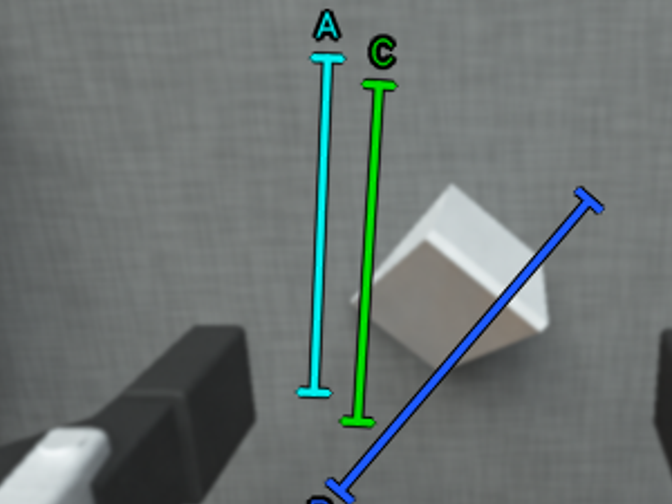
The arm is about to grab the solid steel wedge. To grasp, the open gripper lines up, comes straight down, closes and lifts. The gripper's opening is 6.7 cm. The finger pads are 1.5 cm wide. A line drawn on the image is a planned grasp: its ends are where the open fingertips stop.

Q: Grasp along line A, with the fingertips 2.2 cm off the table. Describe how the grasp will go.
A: The fingers miss it, and close on air.
